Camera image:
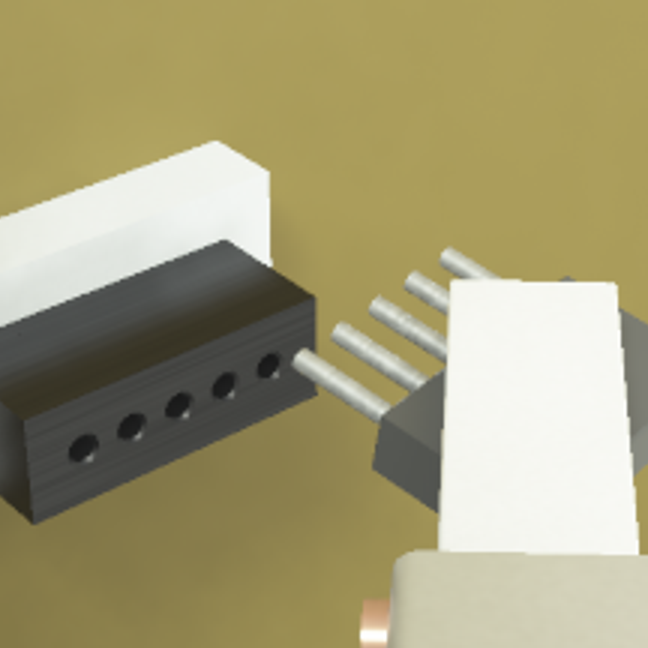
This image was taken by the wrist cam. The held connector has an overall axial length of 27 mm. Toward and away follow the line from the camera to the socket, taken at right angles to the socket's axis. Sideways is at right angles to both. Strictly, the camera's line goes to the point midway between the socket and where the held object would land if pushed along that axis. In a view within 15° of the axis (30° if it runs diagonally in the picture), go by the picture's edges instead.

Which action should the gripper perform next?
Swing the held connector's tail end 16 degrees toward the camera, pivoting on its leading end. Move the held connector 17.2 mm down in the image and 2.9 mm toward the camera. Then push it straight in.

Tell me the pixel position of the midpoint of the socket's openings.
[179, 407]

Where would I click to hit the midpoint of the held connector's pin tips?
[375, 305]

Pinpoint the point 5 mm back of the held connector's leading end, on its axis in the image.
[419, 334]

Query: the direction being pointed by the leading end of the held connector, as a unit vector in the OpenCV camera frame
[-0.78, -0.49, 0.39]

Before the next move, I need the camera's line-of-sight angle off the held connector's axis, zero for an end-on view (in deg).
66 degrees

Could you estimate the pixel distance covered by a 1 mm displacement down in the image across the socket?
11.3

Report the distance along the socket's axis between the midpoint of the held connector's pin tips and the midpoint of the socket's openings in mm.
9.8 mm

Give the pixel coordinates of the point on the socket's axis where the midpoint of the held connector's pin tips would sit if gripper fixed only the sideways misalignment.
[245, 456]

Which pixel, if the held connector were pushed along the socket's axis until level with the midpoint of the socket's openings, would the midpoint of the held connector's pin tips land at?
[306, 262]
